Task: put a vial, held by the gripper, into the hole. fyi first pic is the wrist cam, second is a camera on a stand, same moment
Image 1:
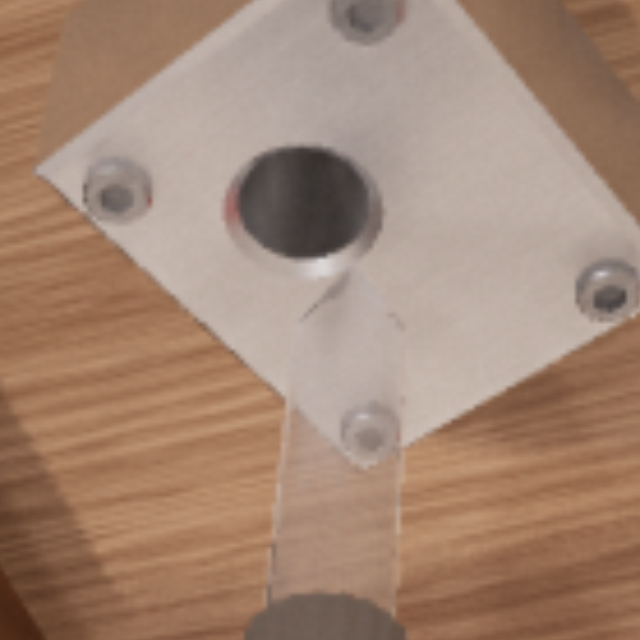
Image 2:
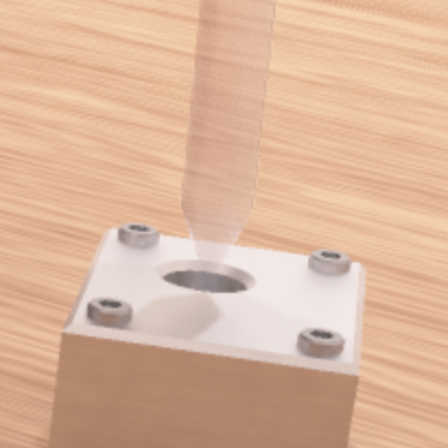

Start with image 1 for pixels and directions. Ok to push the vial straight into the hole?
No. Tilt the vial's rear end 3° right, pivoting on its tip. Shift the vial 4.8 mm left and 4.7 mm towards the camera. Then push it straight in.
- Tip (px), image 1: (355, 278)
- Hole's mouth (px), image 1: (303, 213)
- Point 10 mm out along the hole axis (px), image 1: (301, 282)
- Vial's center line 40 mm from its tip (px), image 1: (330, 602)
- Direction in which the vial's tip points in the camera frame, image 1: [0.06, -0.76, 0.65]
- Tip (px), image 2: (210, 268)
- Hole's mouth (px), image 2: (205, 276)
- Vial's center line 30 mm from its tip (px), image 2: (232, 54)
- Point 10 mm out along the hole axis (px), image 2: (215, 208)
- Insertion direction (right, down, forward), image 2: [-0.09, 0.92, 0.39]
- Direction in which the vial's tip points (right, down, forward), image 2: [-0.06, 0.93, 0.36]
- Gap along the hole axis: 3.3 mm
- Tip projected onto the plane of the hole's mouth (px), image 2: (206, 290)
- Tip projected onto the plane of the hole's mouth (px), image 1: (355, 256)
